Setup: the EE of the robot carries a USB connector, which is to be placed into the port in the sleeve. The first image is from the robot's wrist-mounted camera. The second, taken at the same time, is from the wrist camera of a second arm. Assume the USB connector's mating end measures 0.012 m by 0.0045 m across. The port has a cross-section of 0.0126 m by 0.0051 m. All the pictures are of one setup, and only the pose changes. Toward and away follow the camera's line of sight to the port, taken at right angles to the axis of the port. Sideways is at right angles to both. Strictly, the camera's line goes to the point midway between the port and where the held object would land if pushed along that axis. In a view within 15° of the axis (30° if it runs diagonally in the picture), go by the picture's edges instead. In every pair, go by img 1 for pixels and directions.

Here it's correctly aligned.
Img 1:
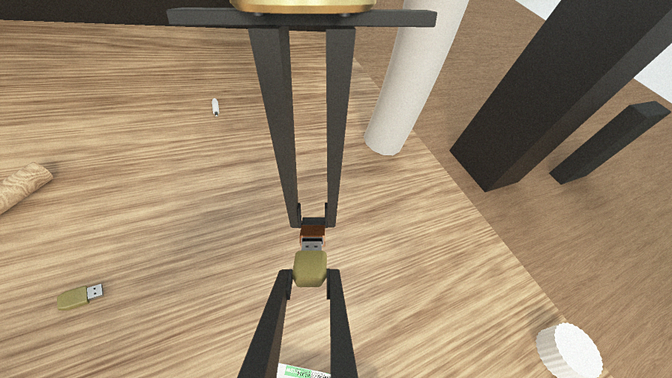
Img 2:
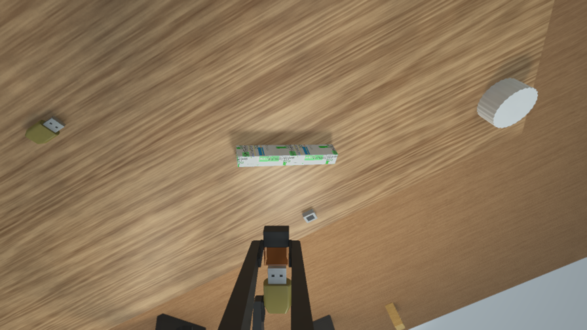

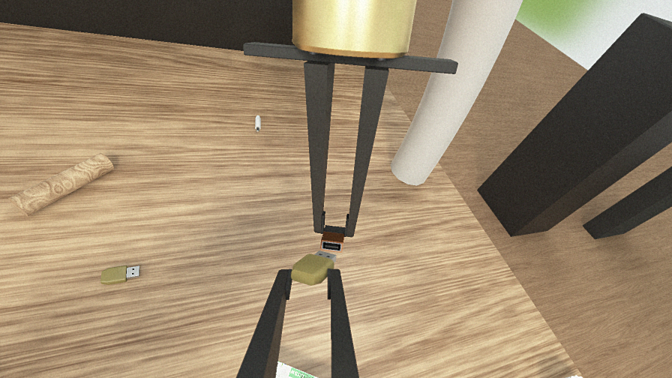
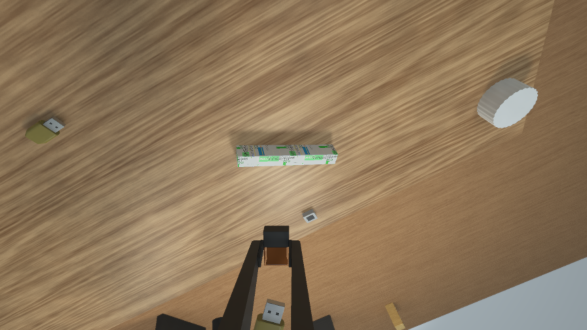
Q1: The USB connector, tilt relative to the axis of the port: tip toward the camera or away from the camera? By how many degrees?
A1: 8° away
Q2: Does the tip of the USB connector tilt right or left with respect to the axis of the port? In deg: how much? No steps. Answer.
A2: 17° right
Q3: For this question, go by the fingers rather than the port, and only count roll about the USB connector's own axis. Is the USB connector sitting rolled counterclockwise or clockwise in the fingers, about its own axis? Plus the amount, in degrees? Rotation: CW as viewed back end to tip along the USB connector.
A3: 7° clockwise
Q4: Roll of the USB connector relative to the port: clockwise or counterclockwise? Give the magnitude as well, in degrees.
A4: 1° counterclockwise
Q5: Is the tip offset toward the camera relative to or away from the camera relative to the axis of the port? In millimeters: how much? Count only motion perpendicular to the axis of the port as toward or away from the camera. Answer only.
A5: 7 mm toward
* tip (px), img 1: (327, 255)
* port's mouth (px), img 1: (331, 246)

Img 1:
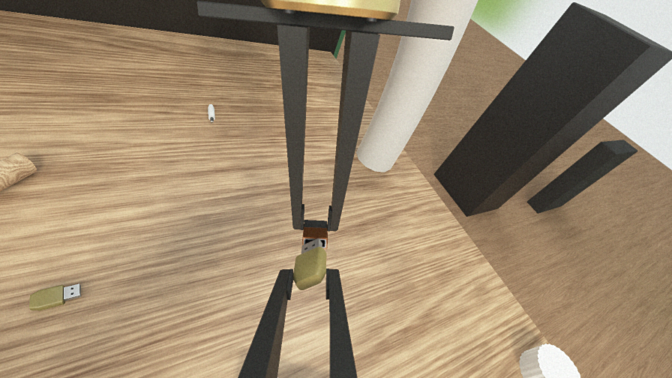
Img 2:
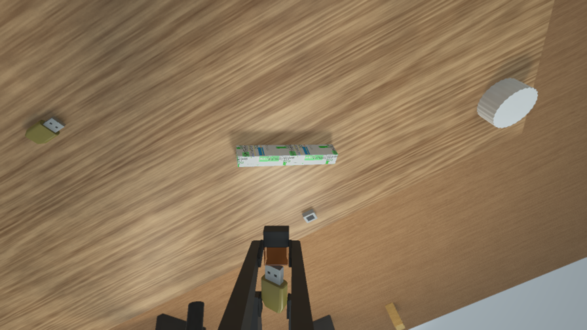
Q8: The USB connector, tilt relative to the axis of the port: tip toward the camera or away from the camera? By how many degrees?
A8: 3° toward
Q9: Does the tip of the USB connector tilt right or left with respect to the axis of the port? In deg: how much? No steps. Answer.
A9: 1° right
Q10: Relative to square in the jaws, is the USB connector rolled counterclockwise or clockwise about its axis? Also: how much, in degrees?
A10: 27° counterclockwise
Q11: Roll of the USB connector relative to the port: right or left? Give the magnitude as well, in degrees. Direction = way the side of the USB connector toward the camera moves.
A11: 31° left
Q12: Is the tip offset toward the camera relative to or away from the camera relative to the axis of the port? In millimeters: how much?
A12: 0 mm
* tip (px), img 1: (312, 244)
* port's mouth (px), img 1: (314, 243)

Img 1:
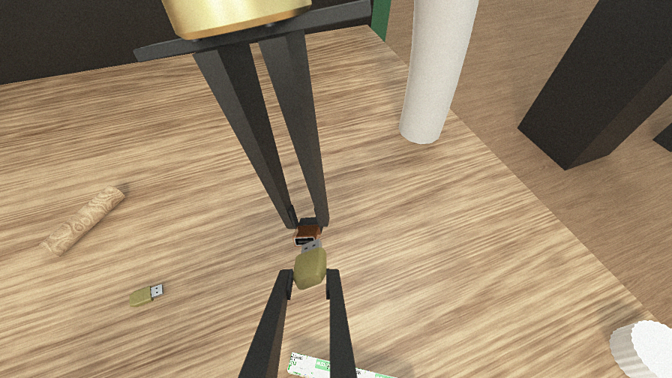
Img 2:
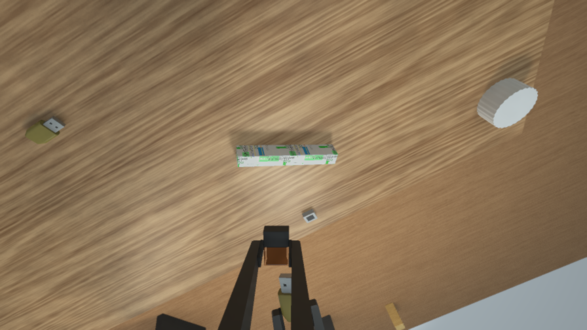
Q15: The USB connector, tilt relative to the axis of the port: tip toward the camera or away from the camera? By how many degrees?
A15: 4° away
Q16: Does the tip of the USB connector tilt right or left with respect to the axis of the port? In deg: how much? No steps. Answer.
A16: 8° left
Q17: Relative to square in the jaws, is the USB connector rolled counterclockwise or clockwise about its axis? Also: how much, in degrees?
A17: 24° counterclockwise
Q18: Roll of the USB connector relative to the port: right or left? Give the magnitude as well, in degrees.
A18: 15° left
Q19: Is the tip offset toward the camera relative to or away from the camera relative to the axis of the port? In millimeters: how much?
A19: 6 mm toward
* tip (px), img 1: (312, 244)
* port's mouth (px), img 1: (304, 241)

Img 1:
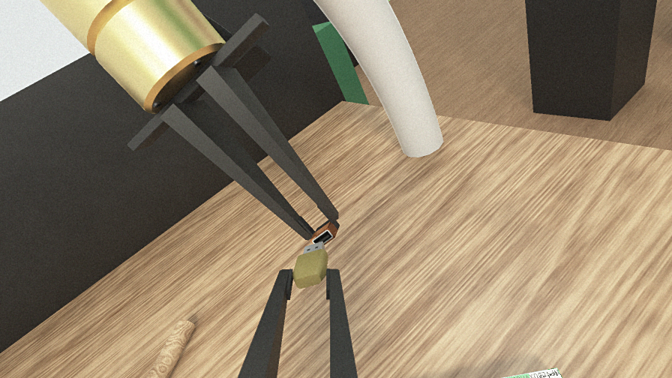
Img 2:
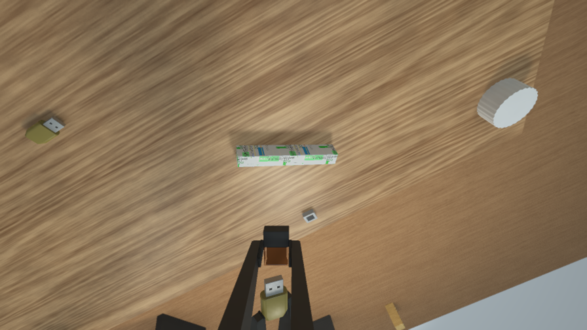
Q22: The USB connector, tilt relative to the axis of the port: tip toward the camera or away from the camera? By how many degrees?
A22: 5° toward
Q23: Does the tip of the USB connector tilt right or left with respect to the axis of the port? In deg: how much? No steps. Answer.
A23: 8° left
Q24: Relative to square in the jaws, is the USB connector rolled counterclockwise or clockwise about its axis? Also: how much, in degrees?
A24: 20° counterclockwise
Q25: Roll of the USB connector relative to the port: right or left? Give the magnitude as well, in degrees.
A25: 19° right
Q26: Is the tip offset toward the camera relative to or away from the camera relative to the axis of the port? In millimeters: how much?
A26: 2 mm away
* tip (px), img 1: (314, 246)
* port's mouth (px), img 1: (322, 238)

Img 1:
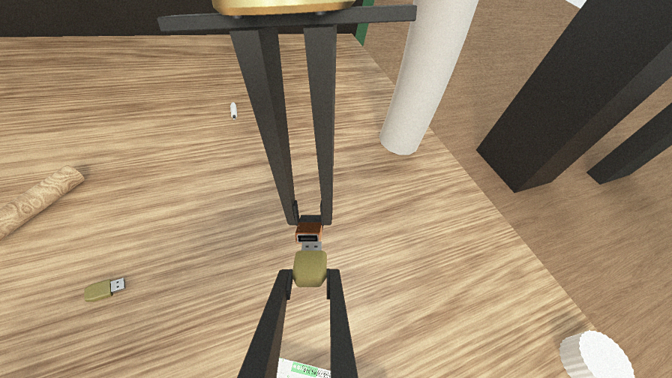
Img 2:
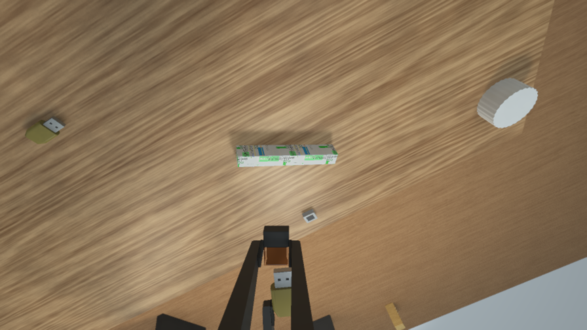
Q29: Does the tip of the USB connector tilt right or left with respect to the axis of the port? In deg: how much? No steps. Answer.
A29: 4° left
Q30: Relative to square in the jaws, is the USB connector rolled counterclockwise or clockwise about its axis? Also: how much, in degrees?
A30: 0°
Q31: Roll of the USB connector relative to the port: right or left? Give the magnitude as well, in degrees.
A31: 2° right
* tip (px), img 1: (312, 244)
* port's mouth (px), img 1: (307, 238)
